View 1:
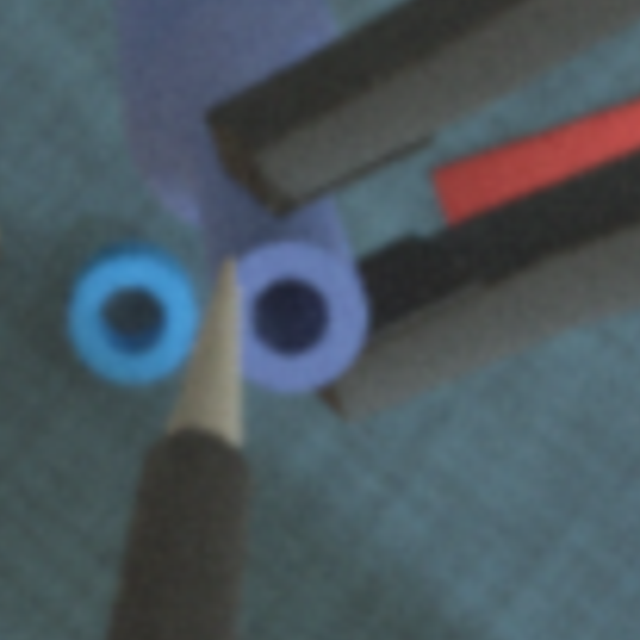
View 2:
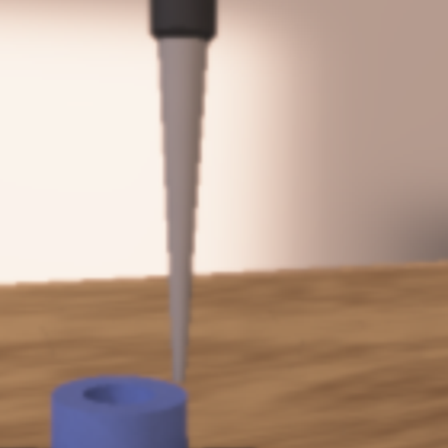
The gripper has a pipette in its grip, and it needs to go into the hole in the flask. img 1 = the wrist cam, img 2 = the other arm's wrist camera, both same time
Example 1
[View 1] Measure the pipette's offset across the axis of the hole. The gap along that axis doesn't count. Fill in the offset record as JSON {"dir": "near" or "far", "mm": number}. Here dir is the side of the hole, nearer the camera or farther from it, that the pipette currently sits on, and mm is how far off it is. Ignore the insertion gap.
{"dir": "near", "mm": 6.3}
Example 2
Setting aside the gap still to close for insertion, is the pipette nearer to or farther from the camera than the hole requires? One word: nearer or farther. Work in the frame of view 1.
nearer
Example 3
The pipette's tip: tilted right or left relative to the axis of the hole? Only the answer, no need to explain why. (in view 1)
right
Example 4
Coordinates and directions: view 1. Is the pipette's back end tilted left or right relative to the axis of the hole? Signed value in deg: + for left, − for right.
8
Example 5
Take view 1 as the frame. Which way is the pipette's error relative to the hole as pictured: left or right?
Left
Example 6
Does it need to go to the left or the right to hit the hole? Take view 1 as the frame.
right
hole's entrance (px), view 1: (290, 317)
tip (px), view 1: (230, 265)
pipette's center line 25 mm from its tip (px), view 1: (210, 395)
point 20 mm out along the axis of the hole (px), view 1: (315, 424)
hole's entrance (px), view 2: (119, 393)
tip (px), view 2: (179, 381)
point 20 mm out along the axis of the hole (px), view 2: (118, 195)
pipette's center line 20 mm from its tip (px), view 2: (181, 189)
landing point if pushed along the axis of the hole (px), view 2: (179, 384)
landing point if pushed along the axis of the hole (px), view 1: (230, 264)
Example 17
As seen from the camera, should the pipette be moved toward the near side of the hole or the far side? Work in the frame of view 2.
near
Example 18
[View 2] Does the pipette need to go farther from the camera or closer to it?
Closer to the camera, by 4.2 mm.
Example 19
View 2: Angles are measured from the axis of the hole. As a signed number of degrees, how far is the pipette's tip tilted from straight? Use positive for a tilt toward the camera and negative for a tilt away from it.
+8°
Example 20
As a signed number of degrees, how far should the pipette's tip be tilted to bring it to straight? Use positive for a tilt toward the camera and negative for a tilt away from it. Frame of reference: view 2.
-8°
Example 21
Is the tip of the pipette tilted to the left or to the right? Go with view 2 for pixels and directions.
The tip is tilted to the left.
